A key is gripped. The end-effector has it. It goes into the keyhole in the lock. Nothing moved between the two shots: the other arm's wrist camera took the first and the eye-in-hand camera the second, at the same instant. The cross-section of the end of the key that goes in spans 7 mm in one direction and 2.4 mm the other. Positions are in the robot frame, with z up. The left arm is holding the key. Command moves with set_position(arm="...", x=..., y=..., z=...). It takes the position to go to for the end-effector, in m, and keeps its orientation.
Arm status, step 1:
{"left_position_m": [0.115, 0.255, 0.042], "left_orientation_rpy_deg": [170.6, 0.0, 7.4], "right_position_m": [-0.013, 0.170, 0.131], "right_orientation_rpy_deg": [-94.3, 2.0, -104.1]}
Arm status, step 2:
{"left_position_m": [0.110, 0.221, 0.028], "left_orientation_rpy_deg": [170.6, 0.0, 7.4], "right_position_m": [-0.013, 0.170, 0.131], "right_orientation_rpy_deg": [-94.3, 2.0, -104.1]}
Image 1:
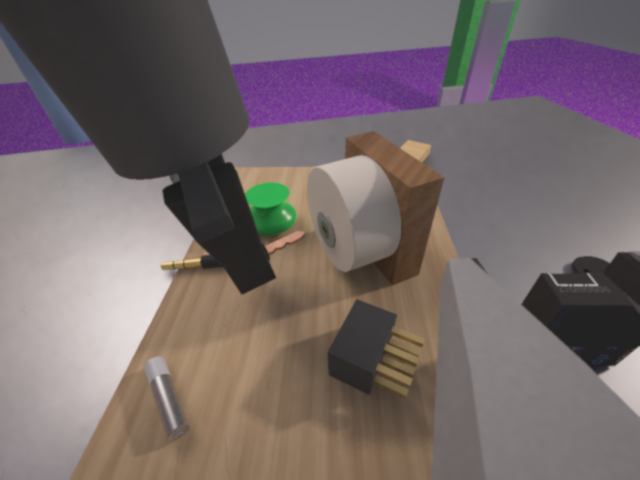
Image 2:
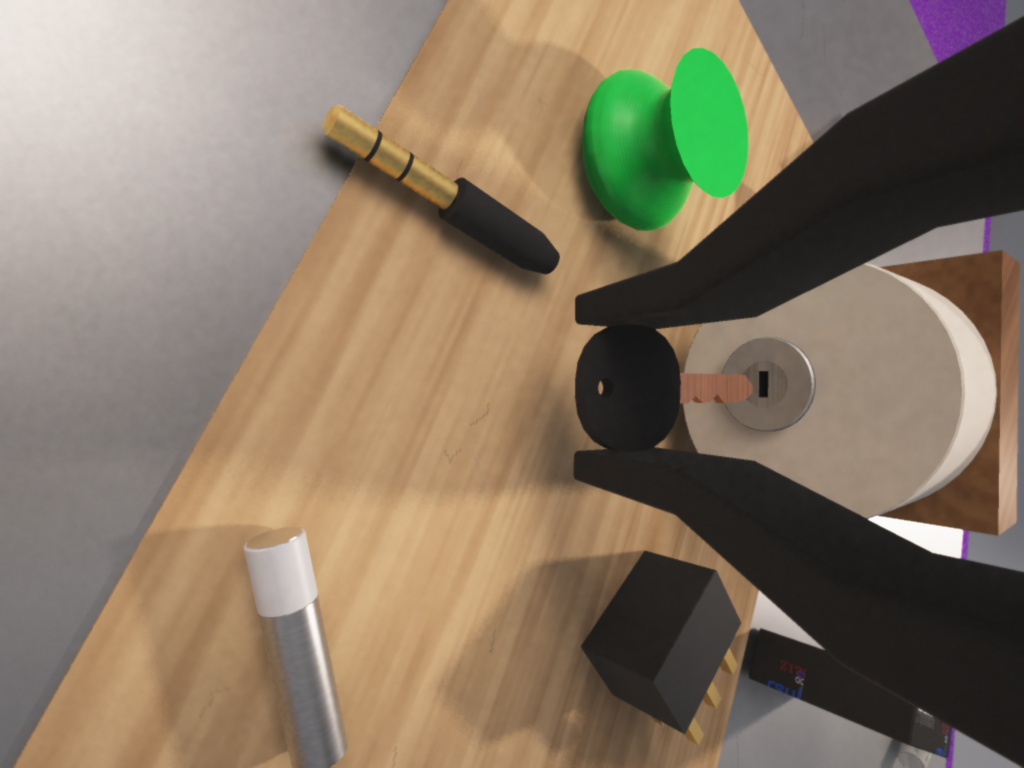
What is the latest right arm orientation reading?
[-94.3, 2.0, -104.1]
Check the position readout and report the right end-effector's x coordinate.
-0.013 m
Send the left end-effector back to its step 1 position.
set_position(arm="left", x=0.115, y=0.255, z=0.042)
